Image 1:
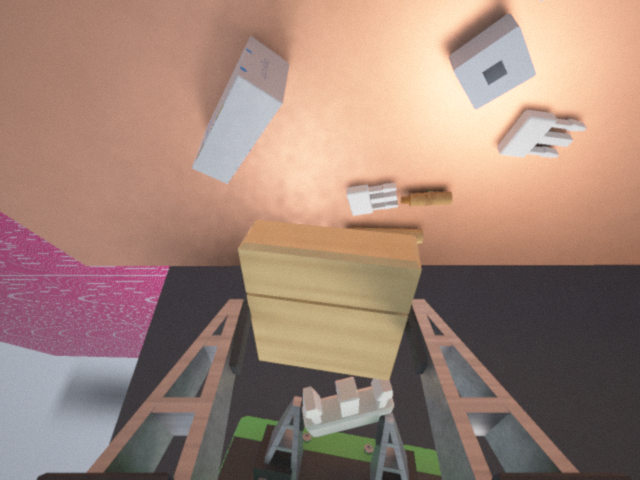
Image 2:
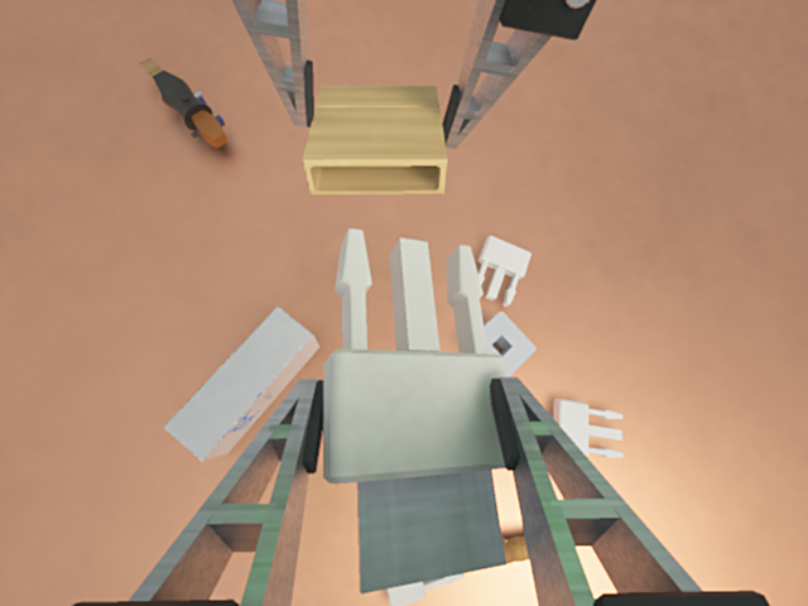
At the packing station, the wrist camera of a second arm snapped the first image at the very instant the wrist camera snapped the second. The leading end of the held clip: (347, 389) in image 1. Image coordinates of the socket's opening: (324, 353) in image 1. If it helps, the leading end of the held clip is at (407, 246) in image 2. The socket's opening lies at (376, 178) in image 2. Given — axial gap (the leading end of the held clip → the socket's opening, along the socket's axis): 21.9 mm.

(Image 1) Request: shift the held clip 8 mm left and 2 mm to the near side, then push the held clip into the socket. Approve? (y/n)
No. Tilt the held clip's rear end 4 deg left and 14 deg to the near side, pivoting on its leading end. Roll it 20 deg counterclockwise, as seen from its rear end. Then make that move, and slide it straight in.
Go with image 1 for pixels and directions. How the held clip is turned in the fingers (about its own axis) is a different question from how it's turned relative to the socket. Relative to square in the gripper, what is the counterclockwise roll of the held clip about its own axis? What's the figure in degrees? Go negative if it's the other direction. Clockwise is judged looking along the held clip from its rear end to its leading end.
-20
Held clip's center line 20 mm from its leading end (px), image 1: (347, 402)
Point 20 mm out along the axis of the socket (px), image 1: (323, 389)
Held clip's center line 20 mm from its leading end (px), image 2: (415, 331)
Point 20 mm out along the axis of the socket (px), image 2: (373, 233)
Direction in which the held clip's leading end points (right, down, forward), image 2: [-0.07, -0.92, 0.39]
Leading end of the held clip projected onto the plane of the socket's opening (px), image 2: (405, 185)
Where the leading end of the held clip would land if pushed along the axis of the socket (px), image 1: (352, 351)
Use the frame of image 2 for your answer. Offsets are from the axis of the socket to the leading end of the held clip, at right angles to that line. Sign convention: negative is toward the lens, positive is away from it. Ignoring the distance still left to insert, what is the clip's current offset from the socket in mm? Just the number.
2
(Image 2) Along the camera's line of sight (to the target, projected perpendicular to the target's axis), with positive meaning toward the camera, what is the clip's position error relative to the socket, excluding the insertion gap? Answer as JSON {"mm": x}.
{"mm": -2}
